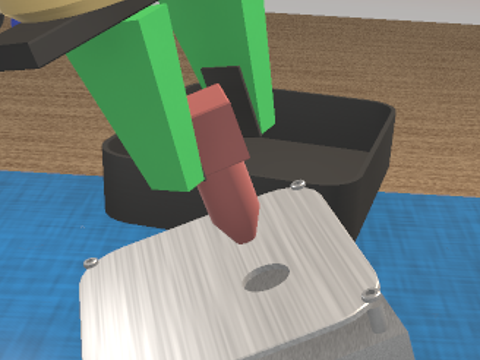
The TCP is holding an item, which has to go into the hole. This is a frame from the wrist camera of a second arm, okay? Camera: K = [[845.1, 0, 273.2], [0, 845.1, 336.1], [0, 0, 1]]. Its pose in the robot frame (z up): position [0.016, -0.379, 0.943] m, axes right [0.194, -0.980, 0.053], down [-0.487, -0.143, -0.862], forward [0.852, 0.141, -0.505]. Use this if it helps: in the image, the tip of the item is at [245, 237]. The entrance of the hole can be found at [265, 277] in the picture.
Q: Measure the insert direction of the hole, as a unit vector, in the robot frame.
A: [0.14, -0.32, -0.94]
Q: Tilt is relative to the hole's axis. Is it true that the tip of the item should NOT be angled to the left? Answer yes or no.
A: no
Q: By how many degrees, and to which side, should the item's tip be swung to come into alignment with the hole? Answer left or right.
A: 2 degrees, left
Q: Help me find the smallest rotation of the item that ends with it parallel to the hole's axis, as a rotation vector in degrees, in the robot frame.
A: [1, 2, 0]
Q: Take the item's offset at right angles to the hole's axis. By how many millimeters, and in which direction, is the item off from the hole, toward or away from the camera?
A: 1.6 mm away from the camera
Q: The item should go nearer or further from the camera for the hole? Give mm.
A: Nearer, 1.6 mm.
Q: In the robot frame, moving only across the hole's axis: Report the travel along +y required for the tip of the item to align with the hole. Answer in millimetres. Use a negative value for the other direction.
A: -2.1
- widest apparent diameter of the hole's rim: 50 px
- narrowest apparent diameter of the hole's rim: 24 px
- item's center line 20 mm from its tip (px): [224, 182]
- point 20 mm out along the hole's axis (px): [246, 224]
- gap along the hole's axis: 14.9 mm
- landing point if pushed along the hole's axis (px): [259, 277]
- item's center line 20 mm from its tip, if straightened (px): [225, 181]
